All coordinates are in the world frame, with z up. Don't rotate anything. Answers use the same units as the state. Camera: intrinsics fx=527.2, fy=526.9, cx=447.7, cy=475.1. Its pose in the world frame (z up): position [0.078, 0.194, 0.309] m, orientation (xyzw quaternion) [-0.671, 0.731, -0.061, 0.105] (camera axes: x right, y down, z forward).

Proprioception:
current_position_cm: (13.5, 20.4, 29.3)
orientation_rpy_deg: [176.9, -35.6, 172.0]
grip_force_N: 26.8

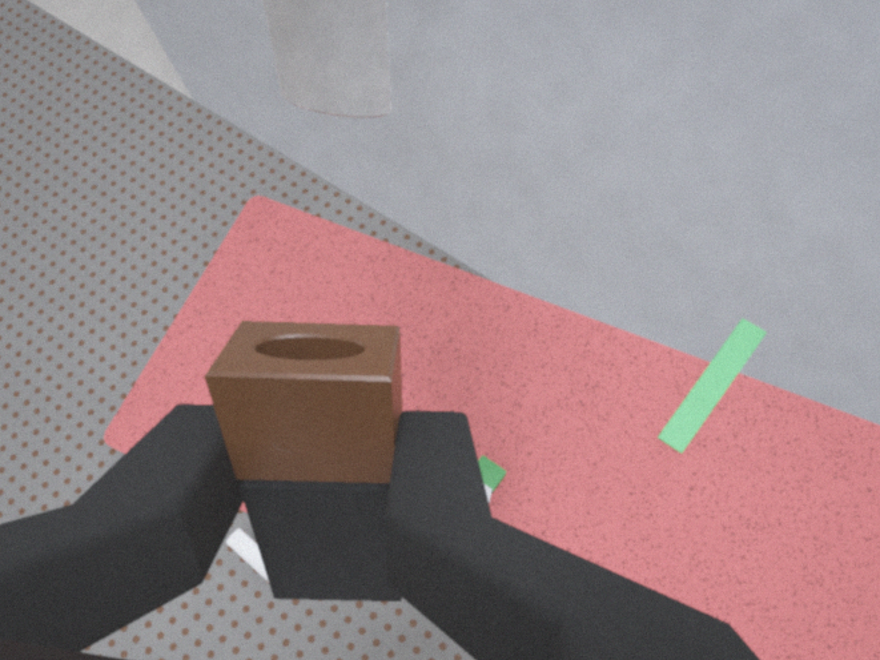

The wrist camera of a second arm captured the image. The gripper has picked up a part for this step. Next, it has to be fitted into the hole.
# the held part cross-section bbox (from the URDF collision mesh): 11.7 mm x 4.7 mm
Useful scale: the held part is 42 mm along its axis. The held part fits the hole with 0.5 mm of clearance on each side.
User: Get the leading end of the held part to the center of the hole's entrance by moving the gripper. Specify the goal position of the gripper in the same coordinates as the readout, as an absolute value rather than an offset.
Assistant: (11.5, 21.1, 28.1)
